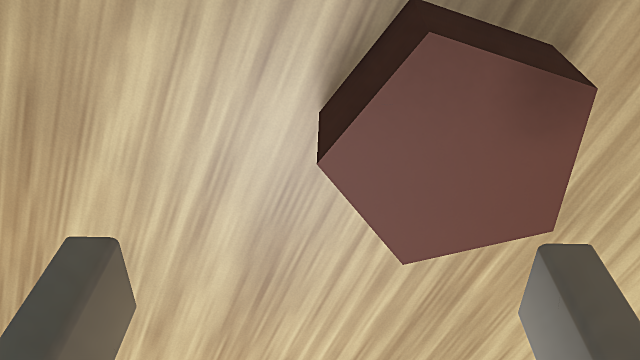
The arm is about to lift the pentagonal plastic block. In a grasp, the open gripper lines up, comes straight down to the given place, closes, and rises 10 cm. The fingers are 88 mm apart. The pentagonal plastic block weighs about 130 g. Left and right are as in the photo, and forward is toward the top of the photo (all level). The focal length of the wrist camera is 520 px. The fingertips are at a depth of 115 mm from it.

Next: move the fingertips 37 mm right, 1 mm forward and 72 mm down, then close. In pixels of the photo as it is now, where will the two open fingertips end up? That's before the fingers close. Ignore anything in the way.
(308, 123) and (572, 126)

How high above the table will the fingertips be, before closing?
8 mm

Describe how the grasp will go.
It's held firmly, and lifts cleanly.

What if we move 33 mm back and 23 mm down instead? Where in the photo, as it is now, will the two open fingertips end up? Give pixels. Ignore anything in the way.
(177, 300) and (476, 305)

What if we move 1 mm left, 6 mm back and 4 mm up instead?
(126, 304) and (522, 311)

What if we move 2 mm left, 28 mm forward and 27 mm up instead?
(21, 260) and (607, 269)

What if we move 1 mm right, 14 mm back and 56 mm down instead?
(195, 186) and (464, 190)
